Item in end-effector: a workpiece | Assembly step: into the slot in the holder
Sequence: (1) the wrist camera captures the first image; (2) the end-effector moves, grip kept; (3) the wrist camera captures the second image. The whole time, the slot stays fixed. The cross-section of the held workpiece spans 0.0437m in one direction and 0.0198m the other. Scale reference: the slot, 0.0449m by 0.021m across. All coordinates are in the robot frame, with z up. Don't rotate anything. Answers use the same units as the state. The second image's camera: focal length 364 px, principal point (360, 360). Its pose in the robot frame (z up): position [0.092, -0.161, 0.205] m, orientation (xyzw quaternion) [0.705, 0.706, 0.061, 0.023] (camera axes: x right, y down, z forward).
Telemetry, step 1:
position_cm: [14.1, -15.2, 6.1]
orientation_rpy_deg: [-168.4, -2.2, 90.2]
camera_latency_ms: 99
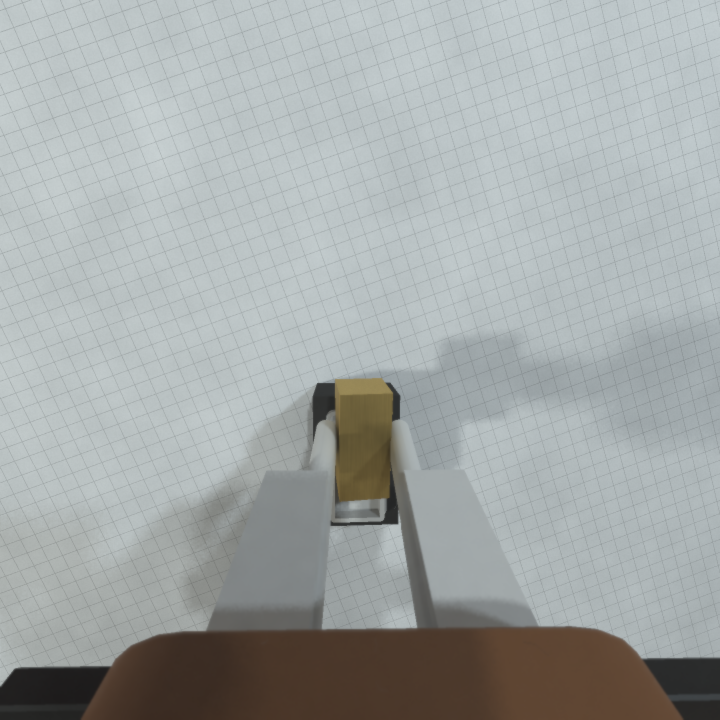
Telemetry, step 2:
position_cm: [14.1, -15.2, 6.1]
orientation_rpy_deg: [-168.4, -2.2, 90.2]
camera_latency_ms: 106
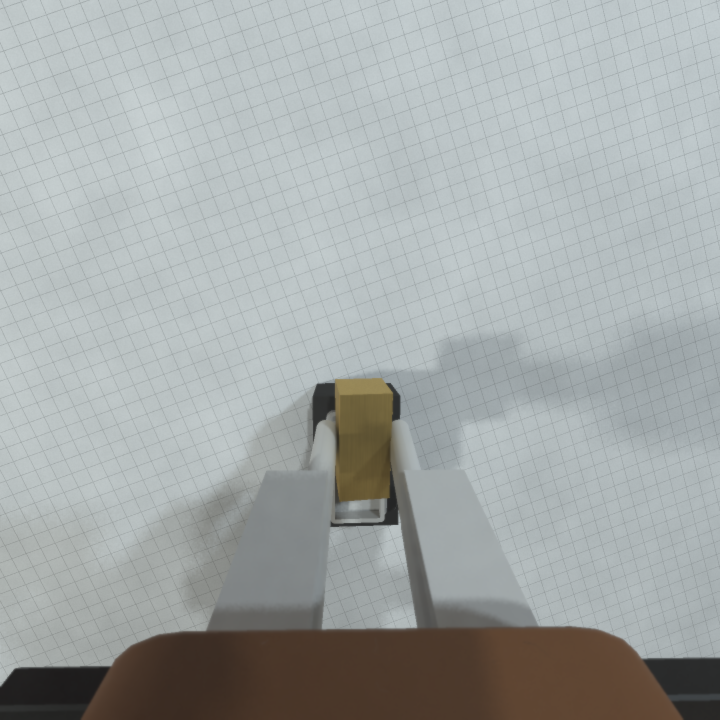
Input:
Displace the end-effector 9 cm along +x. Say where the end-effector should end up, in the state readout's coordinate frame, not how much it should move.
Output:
[23.1, -15.2, 6.1]
